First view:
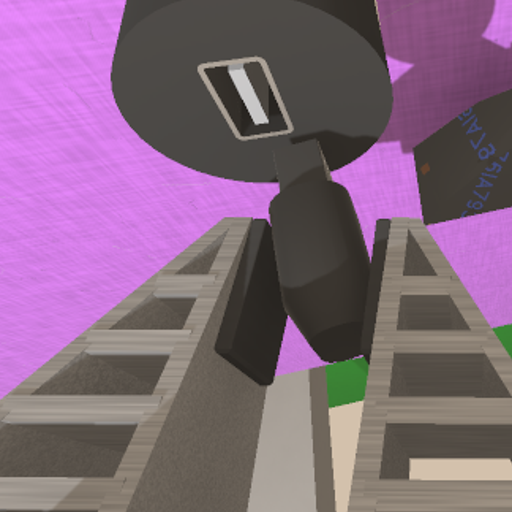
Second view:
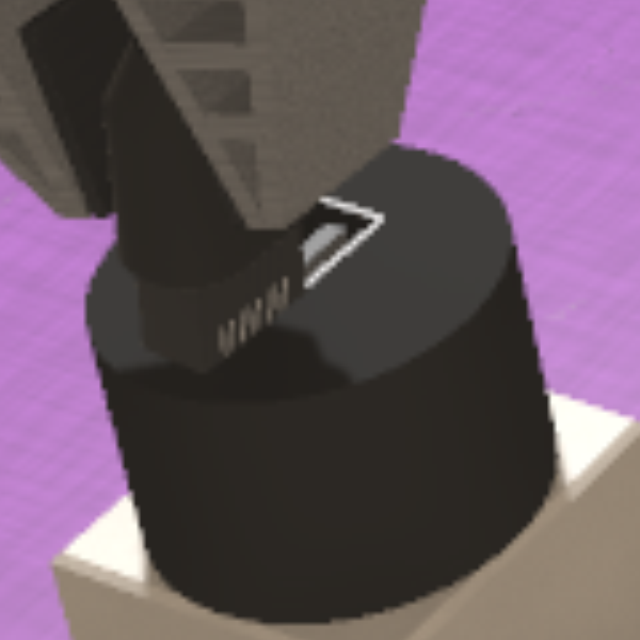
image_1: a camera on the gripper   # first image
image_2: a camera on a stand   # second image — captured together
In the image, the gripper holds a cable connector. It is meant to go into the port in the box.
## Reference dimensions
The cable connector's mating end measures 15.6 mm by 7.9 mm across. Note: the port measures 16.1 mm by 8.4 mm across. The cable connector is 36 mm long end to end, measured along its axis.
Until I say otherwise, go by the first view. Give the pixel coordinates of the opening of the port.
x=249, y=101
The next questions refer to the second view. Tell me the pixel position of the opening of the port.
x=295, y=253
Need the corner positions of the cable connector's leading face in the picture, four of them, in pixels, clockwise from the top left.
x=141, y=349, x=245, y=267, x=307, y=293, x=204, y=376
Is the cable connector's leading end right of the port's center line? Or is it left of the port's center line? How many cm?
left, 0.82 cm
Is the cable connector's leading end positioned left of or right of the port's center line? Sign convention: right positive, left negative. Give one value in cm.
-0.82
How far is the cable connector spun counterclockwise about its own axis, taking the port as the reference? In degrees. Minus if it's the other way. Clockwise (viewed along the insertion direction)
1
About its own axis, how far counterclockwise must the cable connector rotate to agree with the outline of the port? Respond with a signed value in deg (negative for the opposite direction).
-1
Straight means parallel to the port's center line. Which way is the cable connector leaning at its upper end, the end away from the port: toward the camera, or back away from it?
Toward the camera
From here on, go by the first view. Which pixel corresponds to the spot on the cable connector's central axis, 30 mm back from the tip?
x=337, y=310
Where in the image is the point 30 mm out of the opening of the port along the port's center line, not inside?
x=248, y=262
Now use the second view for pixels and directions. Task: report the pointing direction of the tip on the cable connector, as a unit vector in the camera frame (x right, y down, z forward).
[-0.03, 0.86, 0.51]
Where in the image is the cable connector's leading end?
x=225, y=321
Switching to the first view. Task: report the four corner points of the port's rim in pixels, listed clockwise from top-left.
x=202, y=68, x=259, y=60, x=289, y=129, x=241, y=137
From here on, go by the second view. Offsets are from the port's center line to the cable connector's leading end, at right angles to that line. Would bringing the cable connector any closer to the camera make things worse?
Yes
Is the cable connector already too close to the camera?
Yes
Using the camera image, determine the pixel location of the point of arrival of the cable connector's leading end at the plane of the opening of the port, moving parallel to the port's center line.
x=233, y=353
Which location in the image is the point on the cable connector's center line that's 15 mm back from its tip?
x=215, y=199
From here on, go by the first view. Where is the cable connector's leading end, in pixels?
x=306, y=170
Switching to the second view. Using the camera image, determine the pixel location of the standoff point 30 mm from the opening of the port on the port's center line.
x=236, y=10
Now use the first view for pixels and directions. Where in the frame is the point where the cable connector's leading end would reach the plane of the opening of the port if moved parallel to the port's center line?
x=305, y=154
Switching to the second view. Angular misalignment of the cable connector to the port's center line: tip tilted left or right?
left
